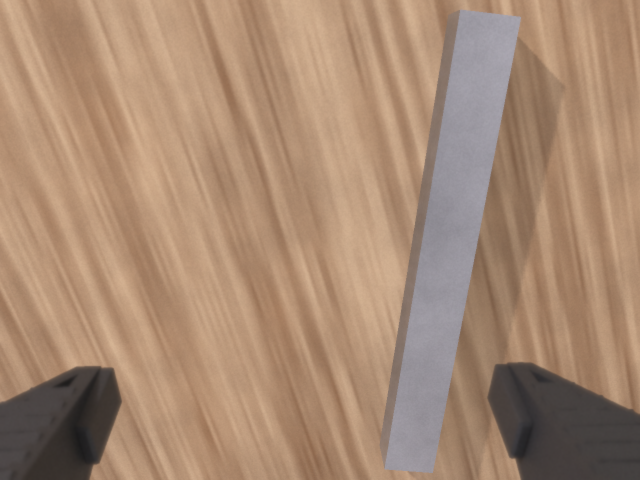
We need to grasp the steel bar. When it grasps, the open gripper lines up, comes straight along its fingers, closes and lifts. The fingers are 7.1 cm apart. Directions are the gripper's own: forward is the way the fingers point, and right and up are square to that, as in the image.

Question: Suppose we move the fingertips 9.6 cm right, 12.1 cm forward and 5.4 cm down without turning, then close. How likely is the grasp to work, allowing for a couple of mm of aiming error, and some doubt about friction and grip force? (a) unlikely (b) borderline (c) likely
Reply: a

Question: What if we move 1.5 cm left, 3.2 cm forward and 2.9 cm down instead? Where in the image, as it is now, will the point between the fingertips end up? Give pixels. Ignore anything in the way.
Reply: [248, 373]

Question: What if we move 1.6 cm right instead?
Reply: [390, 381]
